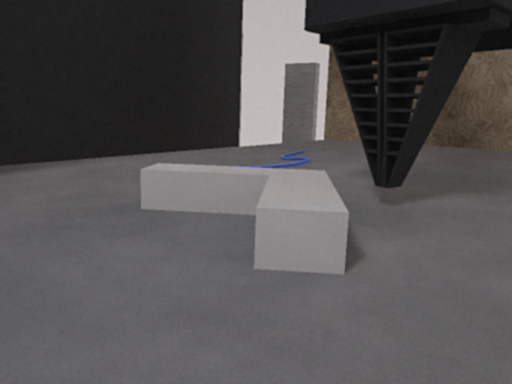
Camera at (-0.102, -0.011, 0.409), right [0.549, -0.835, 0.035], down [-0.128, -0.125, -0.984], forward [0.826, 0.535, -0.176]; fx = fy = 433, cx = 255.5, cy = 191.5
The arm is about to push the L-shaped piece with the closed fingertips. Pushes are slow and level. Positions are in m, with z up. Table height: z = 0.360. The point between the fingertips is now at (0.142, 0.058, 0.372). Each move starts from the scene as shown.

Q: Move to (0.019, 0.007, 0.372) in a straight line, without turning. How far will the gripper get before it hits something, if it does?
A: All the way

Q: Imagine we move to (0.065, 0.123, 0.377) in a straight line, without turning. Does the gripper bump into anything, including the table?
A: Yes

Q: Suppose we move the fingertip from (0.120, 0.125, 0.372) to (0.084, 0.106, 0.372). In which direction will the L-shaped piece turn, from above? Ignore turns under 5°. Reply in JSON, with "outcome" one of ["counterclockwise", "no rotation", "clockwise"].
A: {"outcome": "no rotation"}

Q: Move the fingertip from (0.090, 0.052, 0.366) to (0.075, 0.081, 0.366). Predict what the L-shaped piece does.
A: It slides along with almost no turn.

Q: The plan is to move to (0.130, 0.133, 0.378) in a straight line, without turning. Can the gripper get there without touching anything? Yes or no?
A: Yes

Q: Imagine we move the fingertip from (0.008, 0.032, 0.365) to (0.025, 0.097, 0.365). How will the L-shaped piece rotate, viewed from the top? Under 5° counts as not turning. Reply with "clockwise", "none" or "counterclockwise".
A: clockwise
